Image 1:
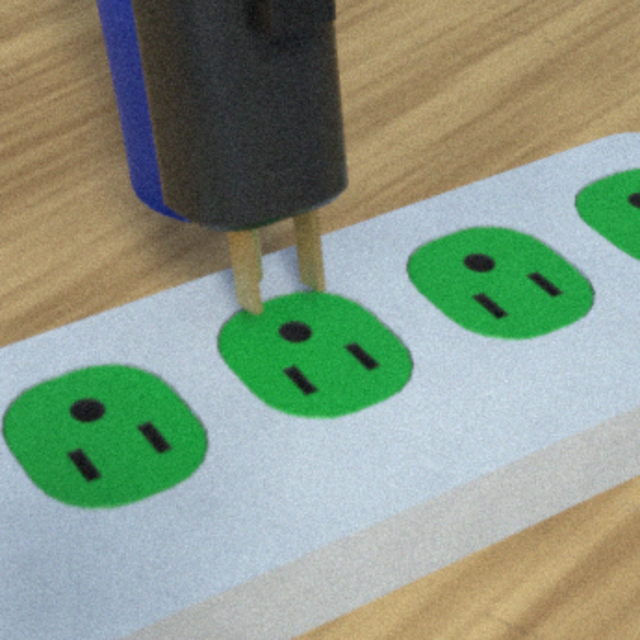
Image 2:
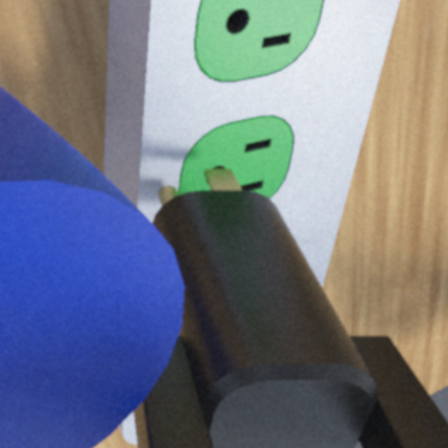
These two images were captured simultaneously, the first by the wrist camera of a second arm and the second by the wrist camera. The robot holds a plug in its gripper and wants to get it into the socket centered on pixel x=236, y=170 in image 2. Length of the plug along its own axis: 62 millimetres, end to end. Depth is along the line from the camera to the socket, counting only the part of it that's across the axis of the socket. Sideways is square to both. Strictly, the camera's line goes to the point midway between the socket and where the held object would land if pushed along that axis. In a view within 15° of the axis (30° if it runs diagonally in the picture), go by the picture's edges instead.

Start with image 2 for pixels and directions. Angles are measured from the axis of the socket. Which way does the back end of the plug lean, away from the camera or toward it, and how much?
Toward the camera, 11.1 degrees.
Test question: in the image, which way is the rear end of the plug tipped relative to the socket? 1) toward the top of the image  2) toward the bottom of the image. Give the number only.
2
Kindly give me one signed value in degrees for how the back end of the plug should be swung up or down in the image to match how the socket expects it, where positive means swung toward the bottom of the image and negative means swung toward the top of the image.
-13.4°
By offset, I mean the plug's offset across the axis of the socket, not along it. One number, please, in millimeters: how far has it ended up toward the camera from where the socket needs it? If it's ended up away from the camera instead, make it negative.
+9.3 mm
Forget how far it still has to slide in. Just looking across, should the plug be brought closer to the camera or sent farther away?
farther away
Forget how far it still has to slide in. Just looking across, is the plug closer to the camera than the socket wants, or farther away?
closer
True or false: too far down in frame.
True
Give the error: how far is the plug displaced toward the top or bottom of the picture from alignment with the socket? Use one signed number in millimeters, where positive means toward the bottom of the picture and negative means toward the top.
+11.4 mm
